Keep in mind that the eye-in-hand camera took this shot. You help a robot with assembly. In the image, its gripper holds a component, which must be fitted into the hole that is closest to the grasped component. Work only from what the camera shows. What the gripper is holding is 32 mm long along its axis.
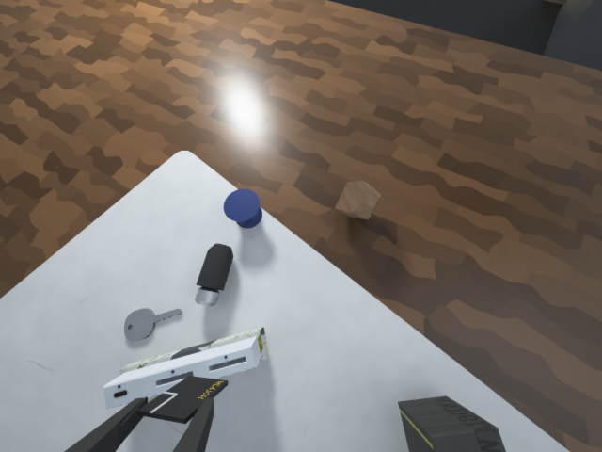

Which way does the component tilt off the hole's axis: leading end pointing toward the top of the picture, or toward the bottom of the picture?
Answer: Down

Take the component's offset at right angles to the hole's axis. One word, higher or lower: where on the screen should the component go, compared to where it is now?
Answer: lower

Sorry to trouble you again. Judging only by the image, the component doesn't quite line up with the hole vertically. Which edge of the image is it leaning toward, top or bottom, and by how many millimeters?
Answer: Top, 5 mm

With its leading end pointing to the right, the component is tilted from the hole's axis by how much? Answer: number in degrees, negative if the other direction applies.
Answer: 13.2

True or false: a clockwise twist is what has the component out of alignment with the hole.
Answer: True

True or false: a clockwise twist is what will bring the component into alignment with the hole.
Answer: False

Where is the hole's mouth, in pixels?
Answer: (227,364)

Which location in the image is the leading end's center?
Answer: (208,380)

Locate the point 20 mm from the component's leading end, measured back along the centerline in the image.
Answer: (181,400)

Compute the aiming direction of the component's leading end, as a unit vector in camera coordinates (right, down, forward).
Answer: [0.23, 0.18, 0.96]

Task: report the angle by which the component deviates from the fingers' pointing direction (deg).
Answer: 16.8°

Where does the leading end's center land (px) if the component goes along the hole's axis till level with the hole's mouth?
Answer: (226,356)
